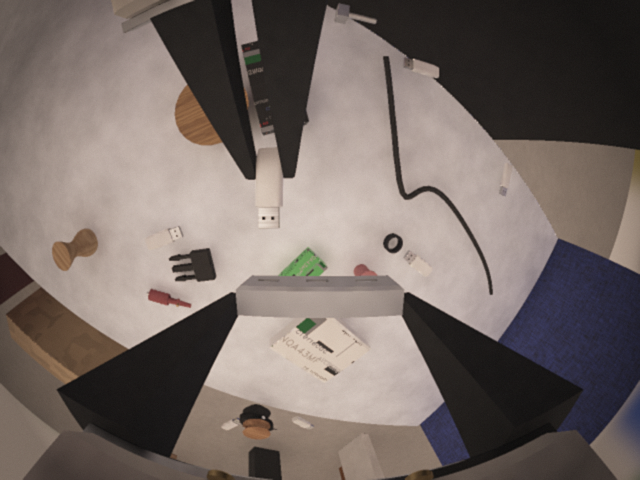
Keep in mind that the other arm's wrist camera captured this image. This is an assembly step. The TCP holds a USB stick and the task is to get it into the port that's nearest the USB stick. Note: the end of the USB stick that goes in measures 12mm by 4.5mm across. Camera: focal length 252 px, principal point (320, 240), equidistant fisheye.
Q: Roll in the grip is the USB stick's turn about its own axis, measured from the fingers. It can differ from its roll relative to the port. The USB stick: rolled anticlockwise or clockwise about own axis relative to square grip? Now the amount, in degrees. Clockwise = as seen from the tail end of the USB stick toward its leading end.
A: Anticlockwise, 2.0 degrees
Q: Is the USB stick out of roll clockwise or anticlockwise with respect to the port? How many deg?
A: Clockwise, 1.7 degrees
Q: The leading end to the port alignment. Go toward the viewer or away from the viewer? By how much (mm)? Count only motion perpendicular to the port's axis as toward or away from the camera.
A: Unclear from this view: somewhere between 9.0 mm toward and 1.0 mm away. A closer look or another angle would help.
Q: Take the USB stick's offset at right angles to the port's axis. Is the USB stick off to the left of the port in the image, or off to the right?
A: It's off to the right.
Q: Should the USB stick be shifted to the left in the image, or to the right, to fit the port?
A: It should be shifted to the left.
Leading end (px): (269, 228)
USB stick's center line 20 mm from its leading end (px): (269, 193)
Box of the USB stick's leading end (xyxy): [258, 228, 280, 228]
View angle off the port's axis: 76.3 degrees
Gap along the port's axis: 28.4 mm
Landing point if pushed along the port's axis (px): (270, 277)
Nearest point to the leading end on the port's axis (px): (267, 228)
